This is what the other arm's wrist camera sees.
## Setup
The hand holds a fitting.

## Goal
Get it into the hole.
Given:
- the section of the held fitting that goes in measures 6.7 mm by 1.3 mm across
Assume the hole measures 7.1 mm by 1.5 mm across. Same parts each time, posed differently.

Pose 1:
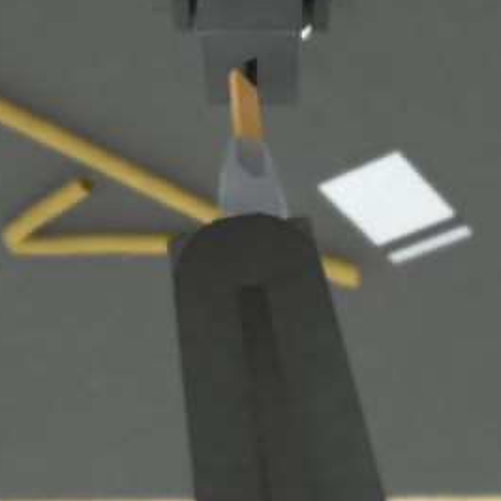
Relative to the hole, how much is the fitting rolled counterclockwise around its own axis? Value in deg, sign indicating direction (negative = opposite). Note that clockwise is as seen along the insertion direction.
22
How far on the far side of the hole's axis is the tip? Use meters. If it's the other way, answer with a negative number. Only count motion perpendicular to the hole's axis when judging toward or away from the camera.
0.0014
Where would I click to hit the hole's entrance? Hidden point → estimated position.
(250, 72)

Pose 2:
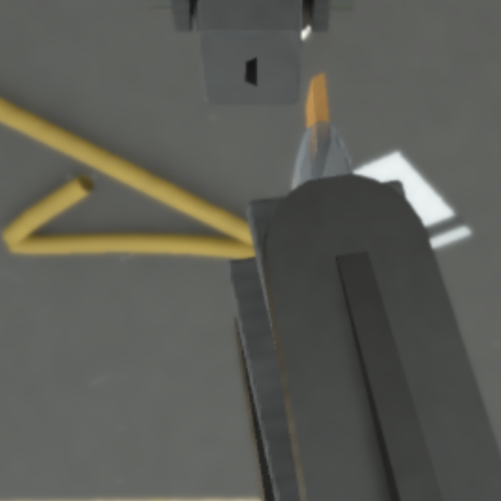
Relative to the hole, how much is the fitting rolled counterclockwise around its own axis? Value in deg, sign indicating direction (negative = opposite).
-8
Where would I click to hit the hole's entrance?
(250, 72)

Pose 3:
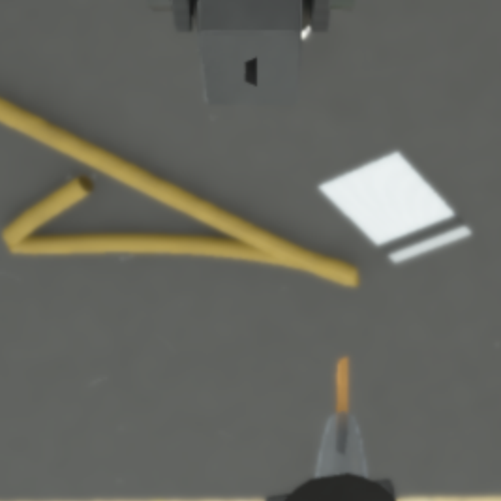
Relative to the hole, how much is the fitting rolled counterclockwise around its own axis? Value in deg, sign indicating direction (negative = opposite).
0
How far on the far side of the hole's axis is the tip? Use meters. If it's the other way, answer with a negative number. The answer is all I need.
0.0330
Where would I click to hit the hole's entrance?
(250, 72)

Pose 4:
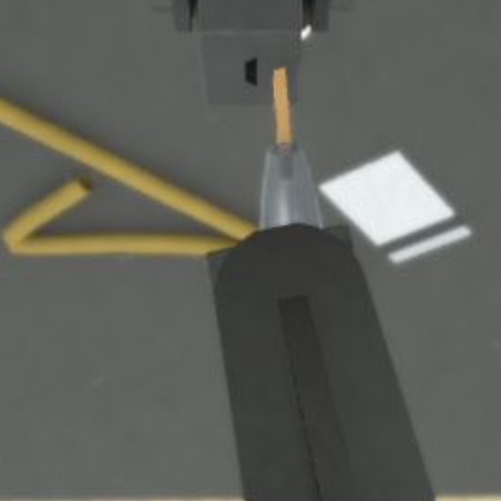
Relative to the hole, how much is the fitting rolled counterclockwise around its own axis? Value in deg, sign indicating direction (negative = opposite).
0
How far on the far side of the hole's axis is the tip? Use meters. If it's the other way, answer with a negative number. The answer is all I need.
-0.0034
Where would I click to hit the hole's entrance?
(250, 72)

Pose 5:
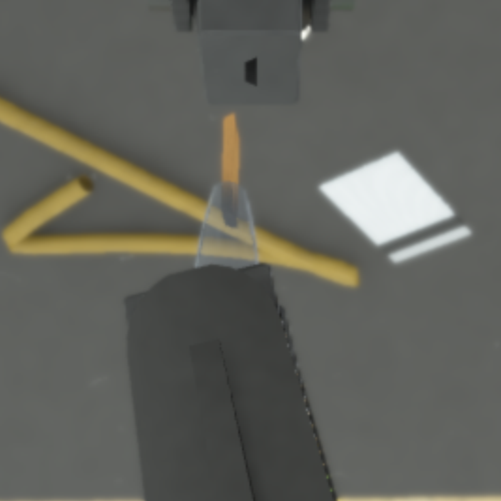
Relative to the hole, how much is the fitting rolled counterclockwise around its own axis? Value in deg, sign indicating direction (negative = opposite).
4
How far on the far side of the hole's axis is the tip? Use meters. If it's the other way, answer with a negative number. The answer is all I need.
0.0001
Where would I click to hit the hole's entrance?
(250, 72)

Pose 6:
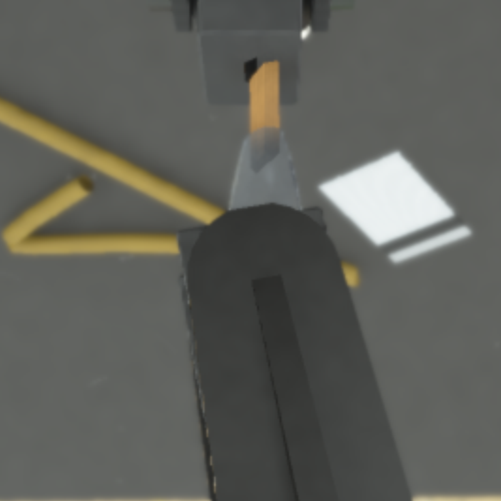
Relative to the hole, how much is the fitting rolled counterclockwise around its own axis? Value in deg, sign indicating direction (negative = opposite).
-23
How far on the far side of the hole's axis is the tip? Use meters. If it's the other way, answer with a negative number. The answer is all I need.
-0.0007
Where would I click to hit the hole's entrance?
(250, 72)

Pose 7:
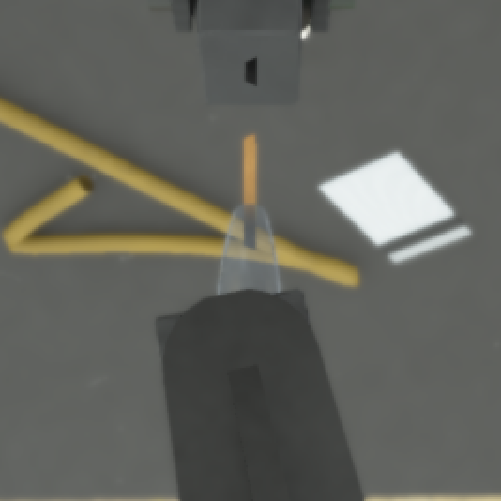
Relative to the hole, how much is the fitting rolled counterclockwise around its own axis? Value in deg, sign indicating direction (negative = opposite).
0
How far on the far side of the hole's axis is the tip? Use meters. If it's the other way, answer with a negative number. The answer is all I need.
0.0000
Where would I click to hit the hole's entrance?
(250, 72)

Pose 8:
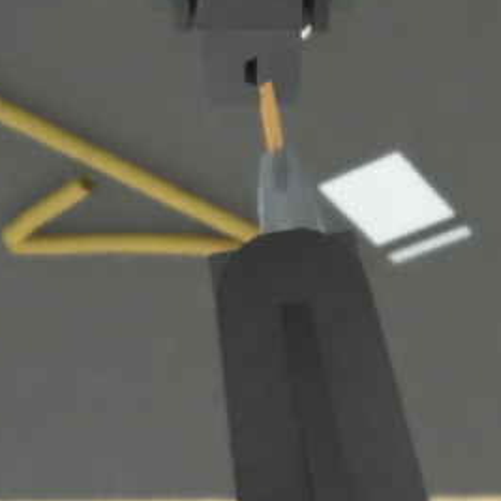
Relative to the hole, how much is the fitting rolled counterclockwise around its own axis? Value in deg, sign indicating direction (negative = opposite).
0
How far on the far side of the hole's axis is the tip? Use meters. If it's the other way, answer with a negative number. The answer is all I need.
0.0001
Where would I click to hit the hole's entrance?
(250, 72)
